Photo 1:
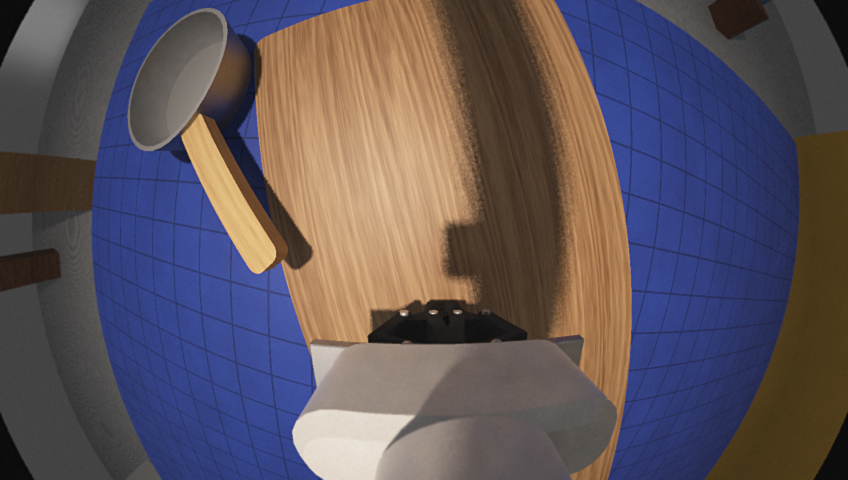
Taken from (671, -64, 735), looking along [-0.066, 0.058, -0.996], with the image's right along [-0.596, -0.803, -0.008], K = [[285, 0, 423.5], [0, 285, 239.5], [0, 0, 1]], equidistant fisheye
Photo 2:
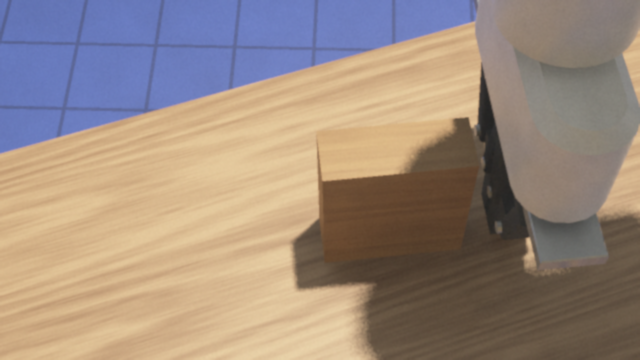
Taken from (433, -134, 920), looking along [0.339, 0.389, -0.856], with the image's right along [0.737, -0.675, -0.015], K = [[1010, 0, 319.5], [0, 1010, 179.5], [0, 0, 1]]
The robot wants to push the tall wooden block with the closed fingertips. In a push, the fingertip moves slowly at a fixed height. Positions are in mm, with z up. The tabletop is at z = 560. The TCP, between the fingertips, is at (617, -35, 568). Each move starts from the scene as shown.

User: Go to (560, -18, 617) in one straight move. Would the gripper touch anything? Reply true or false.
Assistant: true

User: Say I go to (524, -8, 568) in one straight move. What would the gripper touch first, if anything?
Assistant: The tall wooden block

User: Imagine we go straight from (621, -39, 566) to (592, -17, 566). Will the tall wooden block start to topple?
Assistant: No.

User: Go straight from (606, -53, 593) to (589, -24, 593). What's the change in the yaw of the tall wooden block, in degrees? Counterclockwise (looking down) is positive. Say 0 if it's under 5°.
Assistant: 0

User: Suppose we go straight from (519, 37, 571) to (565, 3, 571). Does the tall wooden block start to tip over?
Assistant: No

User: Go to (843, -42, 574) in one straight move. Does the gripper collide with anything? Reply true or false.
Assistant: true
